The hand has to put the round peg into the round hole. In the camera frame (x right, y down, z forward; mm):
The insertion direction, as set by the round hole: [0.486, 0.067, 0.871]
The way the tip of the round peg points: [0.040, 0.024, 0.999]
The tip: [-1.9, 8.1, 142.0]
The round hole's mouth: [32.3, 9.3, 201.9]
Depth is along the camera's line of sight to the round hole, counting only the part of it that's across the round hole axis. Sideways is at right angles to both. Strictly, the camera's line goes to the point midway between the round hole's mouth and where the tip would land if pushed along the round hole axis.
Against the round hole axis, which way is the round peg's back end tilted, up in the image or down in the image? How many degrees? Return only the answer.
down, 1.3°
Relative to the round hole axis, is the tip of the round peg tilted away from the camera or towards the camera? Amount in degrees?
away, 26.9°
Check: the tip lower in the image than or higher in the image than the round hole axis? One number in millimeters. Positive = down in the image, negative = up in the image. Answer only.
4
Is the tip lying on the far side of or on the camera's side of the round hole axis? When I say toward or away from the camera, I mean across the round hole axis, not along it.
far side
